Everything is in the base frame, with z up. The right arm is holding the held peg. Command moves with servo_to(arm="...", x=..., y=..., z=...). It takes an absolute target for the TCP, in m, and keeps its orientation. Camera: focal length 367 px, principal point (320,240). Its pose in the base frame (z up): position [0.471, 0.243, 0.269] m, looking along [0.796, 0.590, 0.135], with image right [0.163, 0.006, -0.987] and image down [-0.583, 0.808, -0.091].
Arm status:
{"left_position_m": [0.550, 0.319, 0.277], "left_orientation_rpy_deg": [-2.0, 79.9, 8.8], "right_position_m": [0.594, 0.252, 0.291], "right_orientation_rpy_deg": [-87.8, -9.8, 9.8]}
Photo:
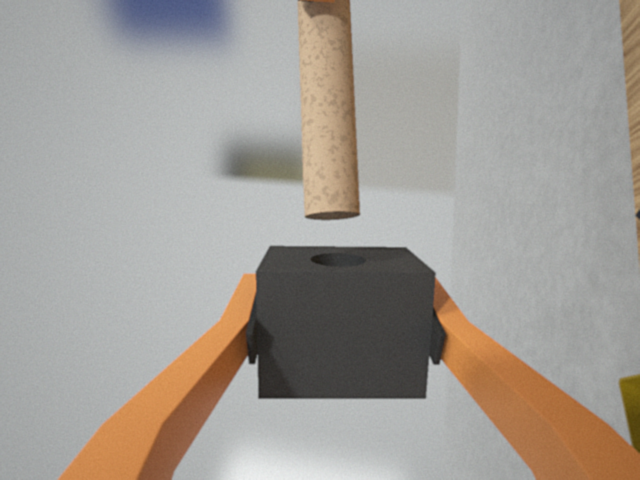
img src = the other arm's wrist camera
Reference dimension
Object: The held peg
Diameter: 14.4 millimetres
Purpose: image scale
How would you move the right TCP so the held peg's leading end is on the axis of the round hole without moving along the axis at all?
servo_to(arm="right", x=0.594, y=0.252, z=0.289)
